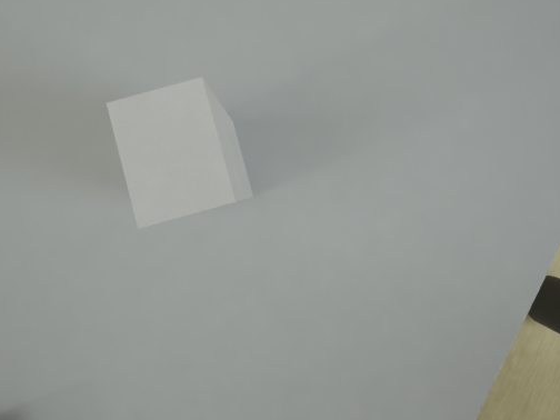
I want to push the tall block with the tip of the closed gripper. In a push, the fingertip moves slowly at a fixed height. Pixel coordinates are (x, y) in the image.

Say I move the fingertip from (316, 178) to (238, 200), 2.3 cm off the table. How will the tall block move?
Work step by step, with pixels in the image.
In the image, it goes mostly left.
The center of mass is at (197, 161). Projected to the push's height, it's at (207, 164).
The push's line passes below the center of mass.
Pushing left, below the center of mass, turns it clockwise.
Answer: It slides, and turns clockwise by about 15° (seen from above).
